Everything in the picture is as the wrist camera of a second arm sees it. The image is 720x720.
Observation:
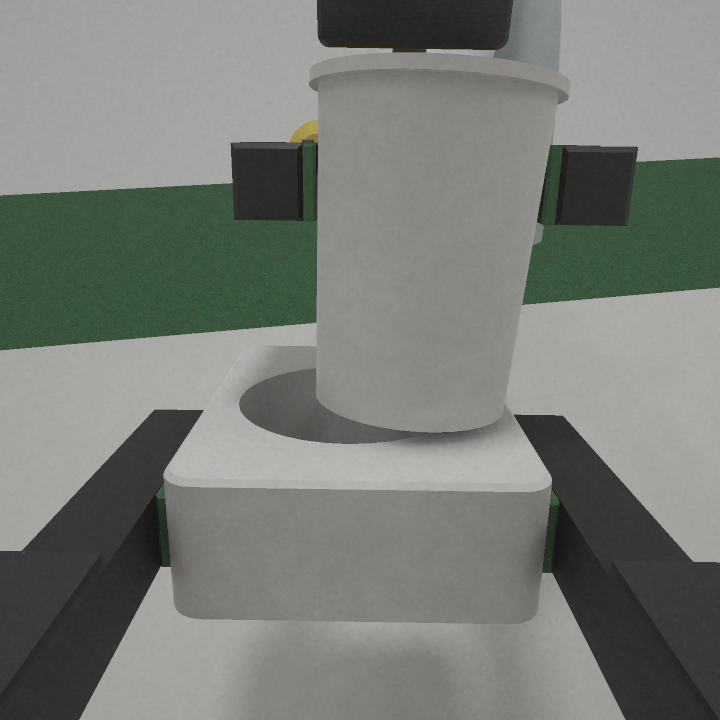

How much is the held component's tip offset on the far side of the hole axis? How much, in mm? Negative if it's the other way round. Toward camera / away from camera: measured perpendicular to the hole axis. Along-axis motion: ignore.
-3
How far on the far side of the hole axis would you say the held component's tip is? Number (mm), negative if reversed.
-3
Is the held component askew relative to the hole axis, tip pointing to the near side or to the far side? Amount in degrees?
near side, 2°
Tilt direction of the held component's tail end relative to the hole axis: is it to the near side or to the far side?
far side
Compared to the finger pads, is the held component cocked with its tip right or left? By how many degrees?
left, 3°
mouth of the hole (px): (349, 398)
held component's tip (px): (408, 397)
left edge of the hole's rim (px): (241, 396)
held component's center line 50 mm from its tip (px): (434, 107)
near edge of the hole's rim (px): (342, 443)
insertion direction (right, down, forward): [-0.01, 0.96, 0.28]
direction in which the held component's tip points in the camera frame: [-0.06, 0.97, 0.24]
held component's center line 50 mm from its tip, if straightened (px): (419, 106)
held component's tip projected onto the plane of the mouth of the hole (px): (408, 407)
